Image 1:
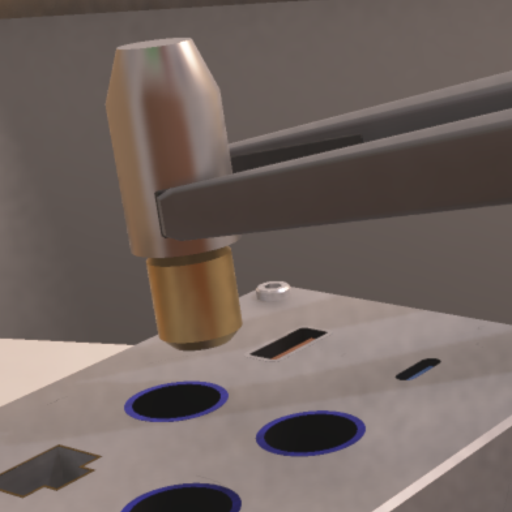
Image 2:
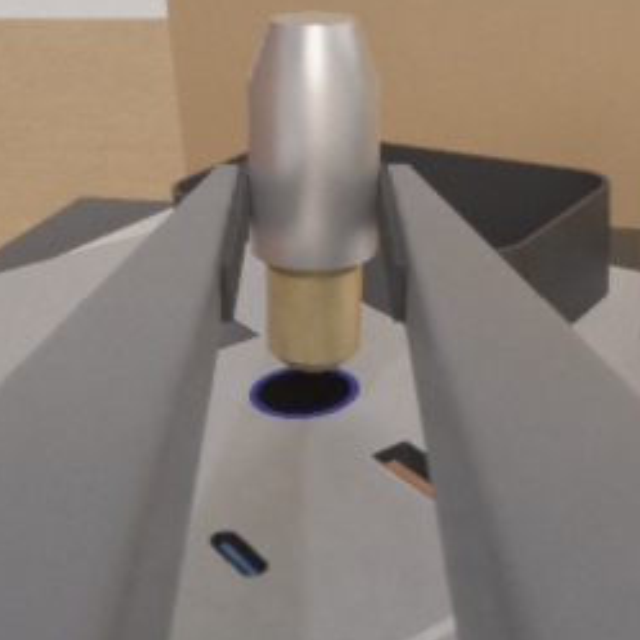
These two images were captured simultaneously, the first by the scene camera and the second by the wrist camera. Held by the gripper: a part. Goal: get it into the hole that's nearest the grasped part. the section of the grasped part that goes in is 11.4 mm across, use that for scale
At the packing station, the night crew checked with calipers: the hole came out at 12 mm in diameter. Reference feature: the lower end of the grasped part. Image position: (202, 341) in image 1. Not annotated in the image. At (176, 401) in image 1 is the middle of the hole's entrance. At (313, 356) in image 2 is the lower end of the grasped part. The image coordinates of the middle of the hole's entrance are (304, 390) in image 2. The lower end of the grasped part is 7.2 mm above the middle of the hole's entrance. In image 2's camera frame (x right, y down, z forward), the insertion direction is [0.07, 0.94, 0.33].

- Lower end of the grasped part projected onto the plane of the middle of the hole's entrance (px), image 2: (317, 409)
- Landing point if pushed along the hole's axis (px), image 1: (208, 389)
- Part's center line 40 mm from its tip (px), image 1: (155, 49)
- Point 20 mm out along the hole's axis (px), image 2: (291, 244)
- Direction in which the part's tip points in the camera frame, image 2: [0.00, 0.95, 0.31]

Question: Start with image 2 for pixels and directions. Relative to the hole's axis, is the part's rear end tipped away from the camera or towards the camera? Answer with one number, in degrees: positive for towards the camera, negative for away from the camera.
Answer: -1

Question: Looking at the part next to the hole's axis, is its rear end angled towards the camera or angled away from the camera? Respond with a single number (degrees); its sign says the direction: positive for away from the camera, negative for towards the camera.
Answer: 1

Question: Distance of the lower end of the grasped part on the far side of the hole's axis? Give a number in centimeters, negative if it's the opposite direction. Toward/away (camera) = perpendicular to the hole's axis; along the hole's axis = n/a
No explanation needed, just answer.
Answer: -0.5
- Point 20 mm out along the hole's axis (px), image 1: (159, 261)

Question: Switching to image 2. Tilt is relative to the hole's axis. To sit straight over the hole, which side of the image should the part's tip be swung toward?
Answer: Right

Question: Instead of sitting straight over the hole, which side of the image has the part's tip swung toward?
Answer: Left
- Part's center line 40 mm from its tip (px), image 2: (313, 25)

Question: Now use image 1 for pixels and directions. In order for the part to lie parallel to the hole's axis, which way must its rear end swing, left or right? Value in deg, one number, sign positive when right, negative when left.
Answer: 2

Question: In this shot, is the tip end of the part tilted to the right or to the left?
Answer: It's tilted to the right.
